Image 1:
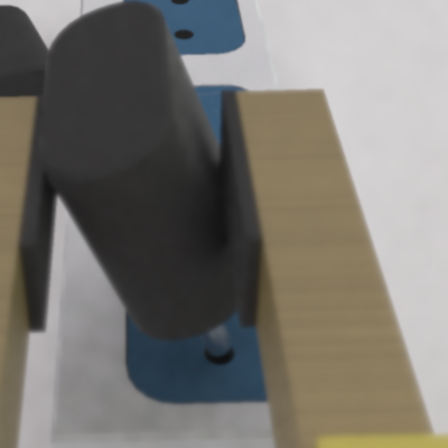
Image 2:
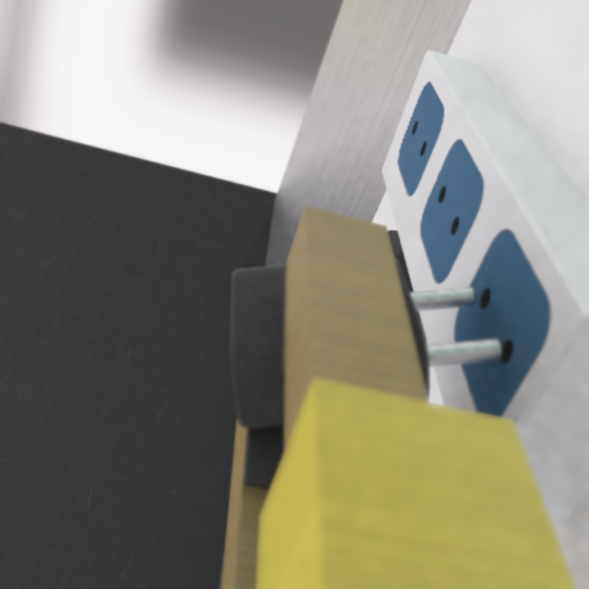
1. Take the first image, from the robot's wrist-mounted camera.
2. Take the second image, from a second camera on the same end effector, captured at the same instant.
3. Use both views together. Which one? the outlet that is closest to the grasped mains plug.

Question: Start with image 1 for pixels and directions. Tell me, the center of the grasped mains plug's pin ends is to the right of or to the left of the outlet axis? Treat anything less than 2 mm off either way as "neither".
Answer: neither

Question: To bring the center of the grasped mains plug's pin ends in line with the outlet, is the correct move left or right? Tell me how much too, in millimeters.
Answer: 0.0 mm

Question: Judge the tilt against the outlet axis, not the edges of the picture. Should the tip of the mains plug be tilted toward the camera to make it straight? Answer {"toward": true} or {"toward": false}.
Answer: {"toward": true}

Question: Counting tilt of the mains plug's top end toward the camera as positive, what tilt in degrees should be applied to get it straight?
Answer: -6°

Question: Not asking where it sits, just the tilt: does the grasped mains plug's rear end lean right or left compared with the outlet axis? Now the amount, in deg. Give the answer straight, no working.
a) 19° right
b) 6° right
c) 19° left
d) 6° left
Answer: c

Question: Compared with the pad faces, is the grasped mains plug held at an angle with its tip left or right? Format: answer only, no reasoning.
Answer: Right

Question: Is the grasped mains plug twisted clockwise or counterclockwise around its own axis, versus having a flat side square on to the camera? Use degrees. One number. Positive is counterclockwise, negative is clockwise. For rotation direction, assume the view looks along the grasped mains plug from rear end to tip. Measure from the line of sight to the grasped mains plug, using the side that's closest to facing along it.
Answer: -15
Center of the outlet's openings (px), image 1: (214, 311)
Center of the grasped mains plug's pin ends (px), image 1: (214, 302)
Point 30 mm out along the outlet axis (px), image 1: (218, 179)
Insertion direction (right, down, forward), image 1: [0.03, 0.83, 0.56]
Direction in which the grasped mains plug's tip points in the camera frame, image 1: [0.36, 0.74, 0.57]
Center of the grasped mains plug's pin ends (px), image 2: (486, 321)
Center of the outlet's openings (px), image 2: (495, 323)
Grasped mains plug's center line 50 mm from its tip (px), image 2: (250, 342)
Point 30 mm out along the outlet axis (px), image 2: (361, 291)
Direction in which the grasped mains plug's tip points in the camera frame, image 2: [1.00, -0.09, 0.02]
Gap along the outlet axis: 2.1 mm
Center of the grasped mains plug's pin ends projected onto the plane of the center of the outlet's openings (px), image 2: (495, 323)
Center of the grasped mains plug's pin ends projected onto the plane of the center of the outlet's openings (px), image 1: (214, 311)
